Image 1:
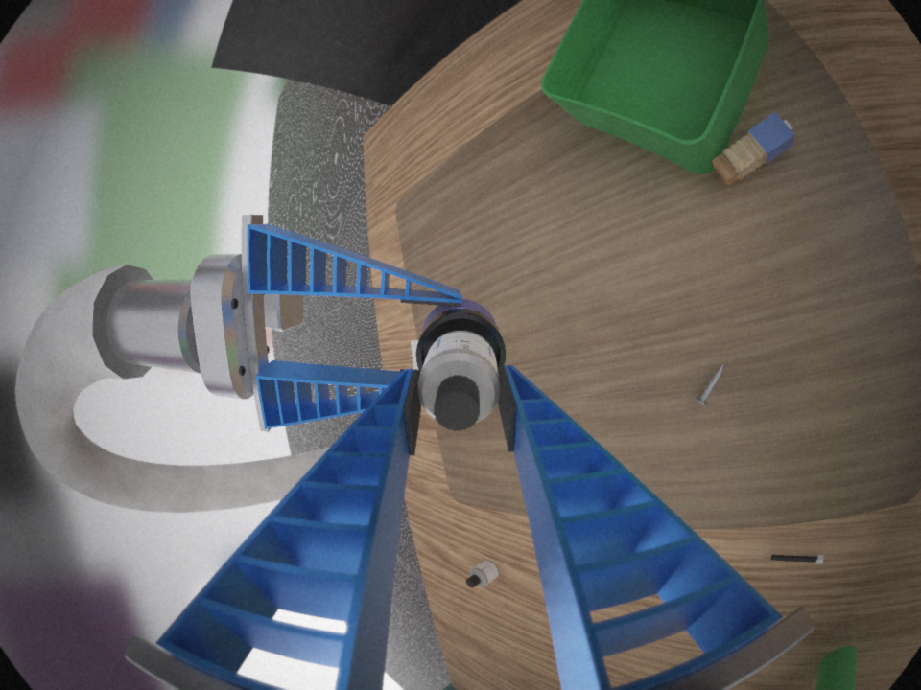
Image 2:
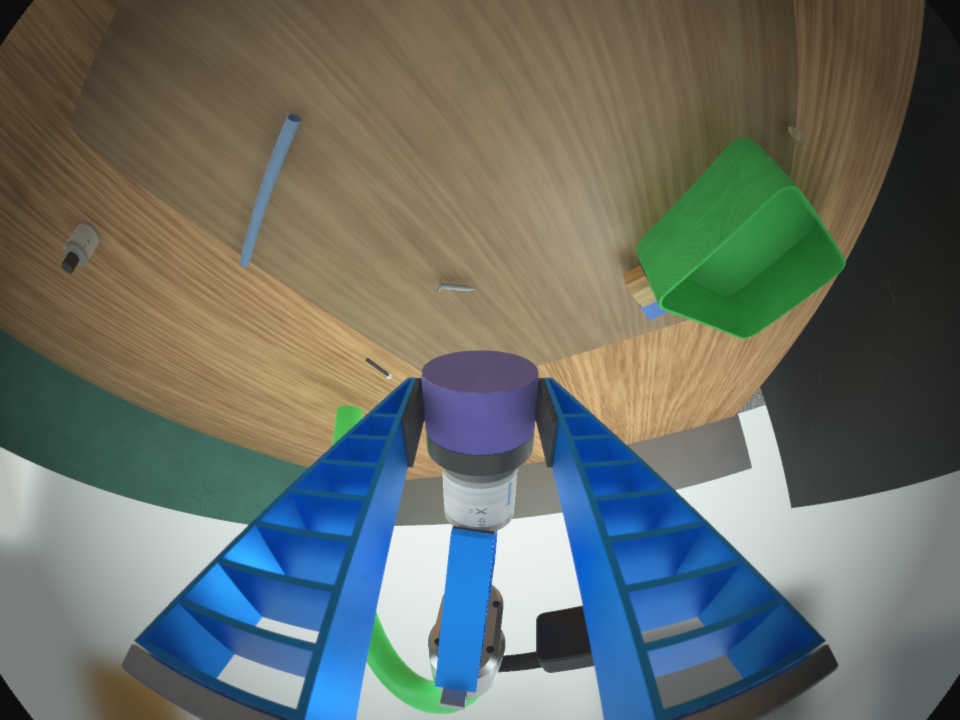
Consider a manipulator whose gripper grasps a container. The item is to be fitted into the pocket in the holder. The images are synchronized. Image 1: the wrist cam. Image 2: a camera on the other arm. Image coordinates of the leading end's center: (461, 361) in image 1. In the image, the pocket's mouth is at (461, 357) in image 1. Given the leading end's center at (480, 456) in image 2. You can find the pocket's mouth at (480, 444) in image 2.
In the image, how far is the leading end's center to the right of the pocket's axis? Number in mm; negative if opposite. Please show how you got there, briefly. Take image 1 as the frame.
Leading end at (461, 361), pocket at (461, 357)
Gap along the axis ≈ 5.7 mm
Pushed straight in, it lands at (461, 357)
Its miss has a component of 0.0 px to the left
Scale that way ≈ 2.32 px/mm
Offset = 0.0 / 2.32 = 0.0 mm
Final answer: 0.0

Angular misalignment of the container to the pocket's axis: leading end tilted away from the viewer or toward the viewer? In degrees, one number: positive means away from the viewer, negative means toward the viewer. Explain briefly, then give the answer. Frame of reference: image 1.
Leading end at (461, 361)
30 mm back along its center line: (458, 395)
If it were straight, that would be at (463, 395)
The difference has a component of 0.3 px away from the viewer
At about 2.64 px/mm, that's 0.3 / 2.64 = 0.1 mm
Its rear end leans asin(0.1 / 30) = 0° that way
Final answer: 0
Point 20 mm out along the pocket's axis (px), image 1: (462, 376)
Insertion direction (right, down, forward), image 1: [-0.02, -0.33, 0.95]
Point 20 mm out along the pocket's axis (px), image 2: (480, 485)
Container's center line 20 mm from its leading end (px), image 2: (479, 498)
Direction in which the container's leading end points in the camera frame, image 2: [0.01, -0.96, -0.29]
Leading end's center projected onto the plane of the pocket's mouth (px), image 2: (480, 444)
